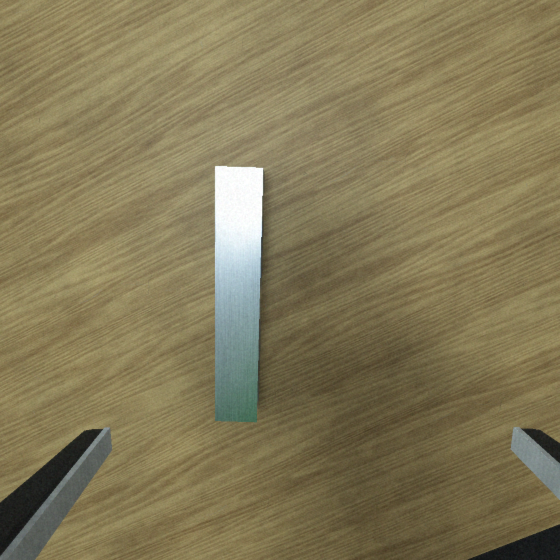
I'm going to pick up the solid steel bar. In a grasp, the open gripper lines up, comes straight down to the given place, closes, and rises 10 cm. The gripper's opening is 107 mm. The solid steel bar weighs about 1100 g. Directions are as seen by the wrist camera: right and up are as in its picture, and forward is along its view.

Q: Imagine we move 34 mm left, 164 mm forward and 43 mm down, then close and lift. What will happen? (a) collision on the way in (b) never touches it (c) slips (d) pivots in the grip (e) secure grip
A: d

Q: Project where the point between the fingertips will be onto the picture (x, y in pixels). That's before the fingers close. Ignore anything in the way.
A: (244, 398)

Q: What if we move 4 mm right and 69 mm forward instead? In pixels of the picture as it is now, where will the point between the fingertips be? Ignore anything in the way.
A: (306, 372)
